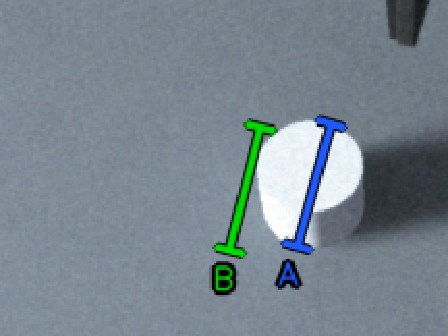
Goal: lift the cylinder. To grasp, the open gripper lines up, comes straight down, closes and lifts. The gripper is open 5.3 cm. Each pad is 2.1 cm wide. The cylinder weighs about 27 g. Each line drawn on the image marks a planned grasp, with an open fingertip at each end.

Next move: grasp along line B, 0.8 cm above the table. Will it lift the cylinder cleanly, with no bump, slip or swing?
No.
